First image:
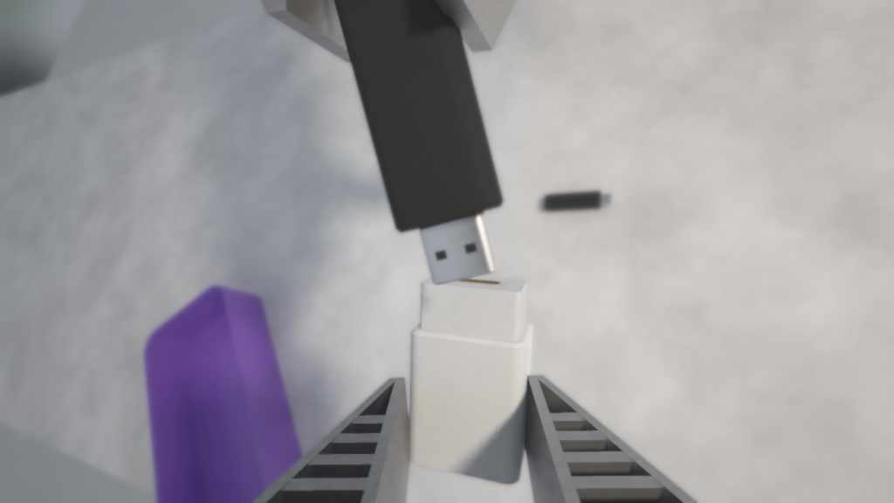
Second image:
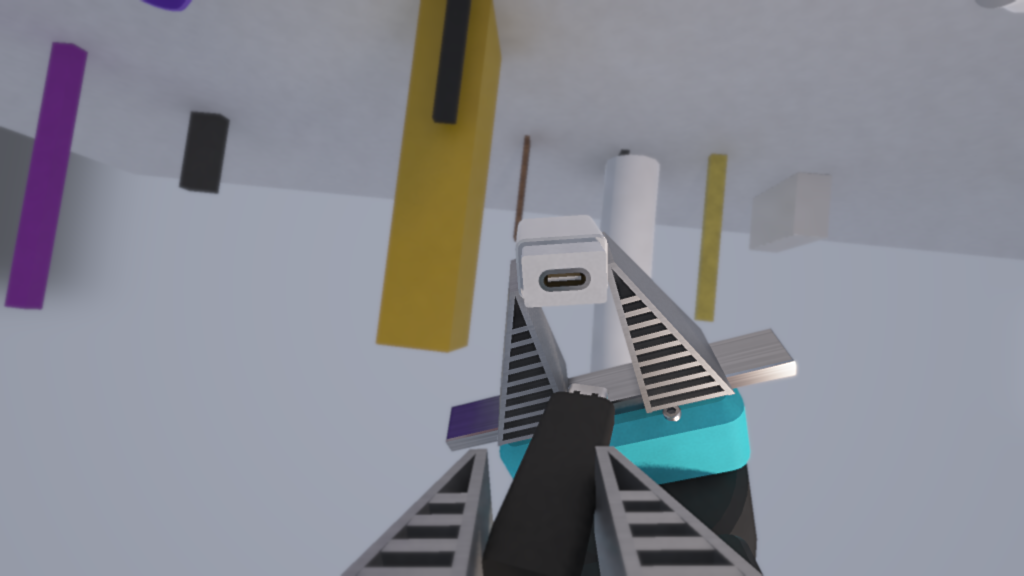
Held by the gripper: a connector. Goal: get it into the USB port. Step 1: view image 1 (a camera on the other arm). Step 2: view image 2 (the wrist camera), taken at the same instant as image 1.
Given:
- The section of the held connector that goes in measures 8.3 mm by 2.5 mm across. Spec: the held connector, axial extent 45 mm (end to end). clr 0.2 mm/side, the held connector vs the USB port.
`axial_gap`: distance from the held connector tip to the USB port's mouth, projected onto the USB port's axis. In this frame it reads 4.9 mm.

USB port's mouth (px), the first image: (475, 281)
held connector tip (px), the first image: (465, 277)
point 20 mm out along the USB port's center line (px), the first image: (480, 165)
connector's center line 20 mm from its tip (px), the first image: (422, 110)
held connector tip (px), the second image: (588, 389)
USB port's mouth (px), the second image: (564, 279)
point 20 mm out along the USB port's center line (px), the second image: (573, 318)
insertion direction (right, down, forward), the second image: [0.04, -0.33, 0.94]
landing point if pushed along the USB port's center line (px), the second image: (585, 377)
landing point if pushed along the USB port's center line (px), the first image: (464, 318)
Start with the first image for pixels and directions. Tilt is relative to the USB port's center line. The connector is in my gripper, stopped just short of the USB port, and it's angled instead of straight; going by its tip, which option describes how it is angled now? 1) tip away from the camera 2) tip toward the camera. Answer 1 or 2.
2
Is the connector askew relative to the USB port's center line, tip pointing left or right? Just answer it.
right
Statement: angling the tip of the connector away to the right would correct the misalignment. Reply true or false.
false
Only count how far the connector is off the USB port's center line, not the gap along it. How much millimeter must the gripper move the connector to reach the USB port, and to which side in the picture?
1 mm to the right
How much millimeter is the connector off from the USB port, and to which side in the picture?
1 mm to the left
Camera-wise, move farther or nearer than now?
Farther
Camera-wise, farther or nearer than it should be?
Nearer
